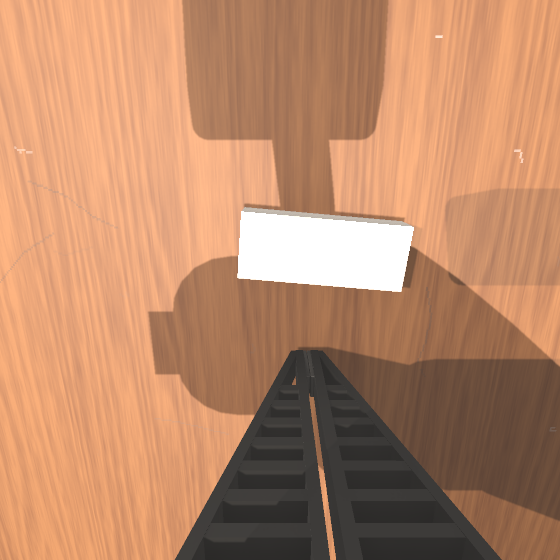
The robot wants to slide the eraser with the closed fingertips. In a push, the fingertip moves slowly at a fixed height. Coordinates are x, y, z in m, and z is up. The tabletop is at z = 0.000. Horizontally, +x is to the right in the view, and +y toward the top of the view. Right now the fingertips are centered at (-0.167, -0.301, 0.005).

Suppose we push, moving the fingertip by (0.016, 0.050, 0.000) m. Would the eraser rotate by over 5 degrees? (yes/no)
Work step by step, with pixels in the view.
The push goes from (306, 359) to (356, 228).
In the view, it goes mostly up.
The center of mass is at (321, 249).
The push's line passes right of the center of mass.
Pushing up, right of the center of mass, turns it counterclockwise.
Answer: yes
